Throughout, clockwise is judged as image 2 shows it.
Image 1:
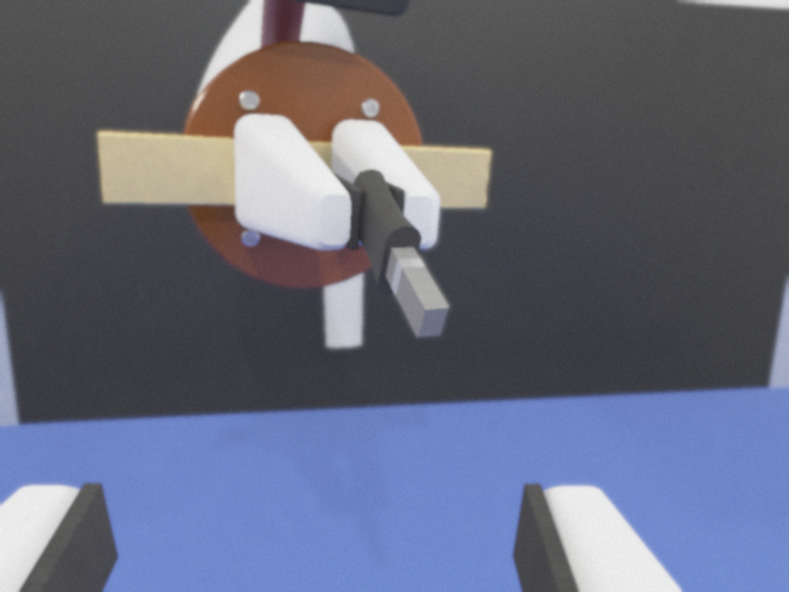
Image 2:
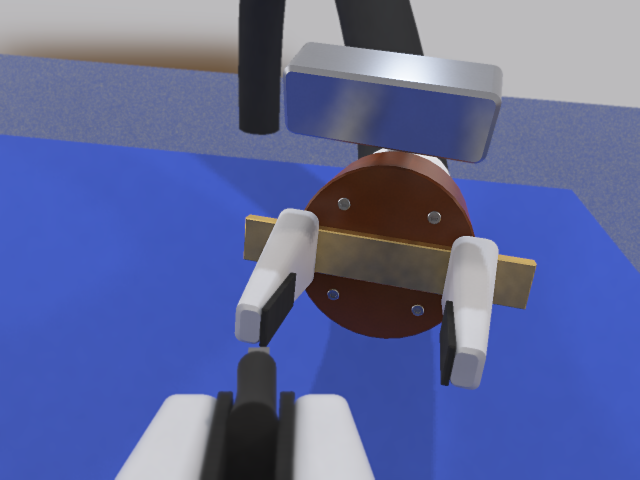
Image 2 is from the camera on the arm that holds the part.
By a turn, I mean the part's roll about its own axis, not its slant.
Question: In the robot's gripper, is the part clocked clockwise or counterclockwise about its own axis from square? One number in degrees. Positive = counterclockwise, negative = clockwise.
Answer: 0
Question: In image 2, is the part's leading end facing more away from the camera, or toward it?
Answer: Away
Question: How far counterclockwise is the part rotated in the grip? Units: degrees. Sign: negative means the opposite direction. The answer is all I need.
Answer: 0
